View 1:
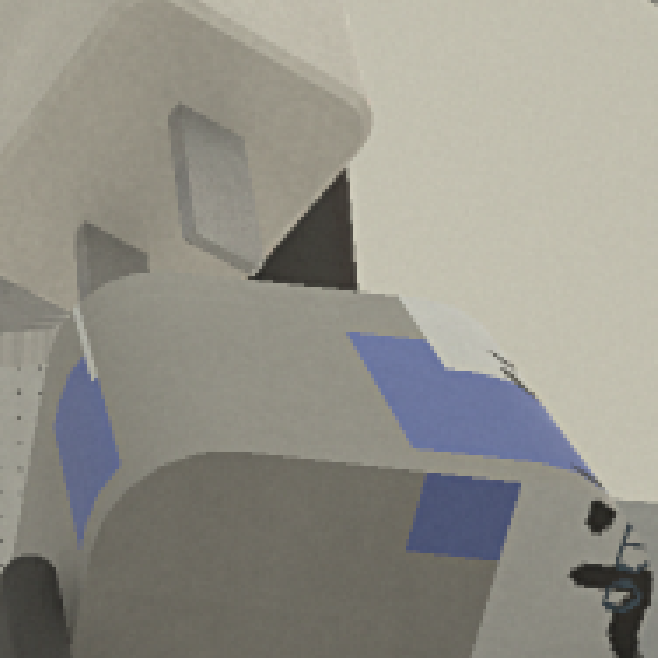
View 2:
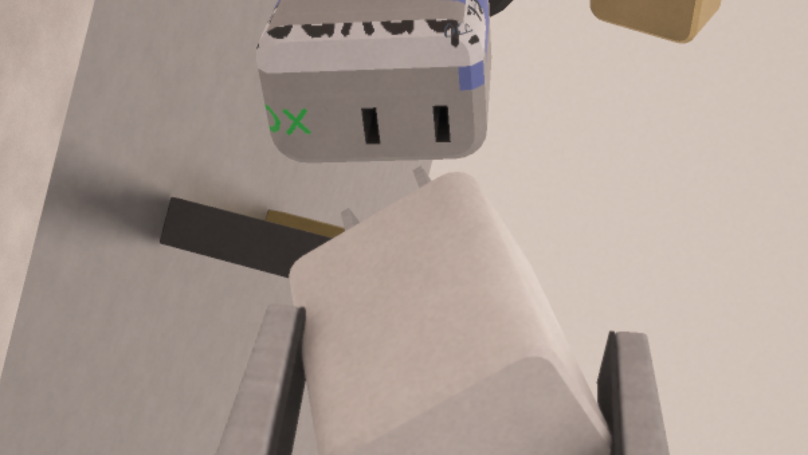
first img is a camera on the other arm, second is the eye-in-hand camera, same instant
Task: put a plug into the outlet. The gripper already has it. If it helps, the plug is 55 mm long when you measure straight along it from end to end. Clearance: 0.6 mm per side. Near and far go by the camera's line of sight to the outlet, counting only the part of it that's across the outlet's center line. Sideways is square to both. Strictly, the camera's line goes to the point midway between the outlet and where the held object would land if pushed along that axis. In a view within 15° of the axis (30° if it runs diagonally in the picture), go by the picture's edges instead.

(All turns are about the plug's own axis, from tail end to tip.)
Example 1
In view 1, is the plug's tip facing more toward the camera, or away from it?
Toward

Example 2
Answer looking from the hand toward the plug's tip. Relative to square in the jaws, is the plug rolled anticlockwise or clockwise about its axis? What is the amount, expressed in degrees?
Anticlockwise, 31°

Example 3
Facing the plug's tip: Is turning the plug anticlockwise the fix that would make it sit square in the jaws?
Yes

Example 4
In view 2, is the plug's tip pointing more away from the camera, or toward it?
Away
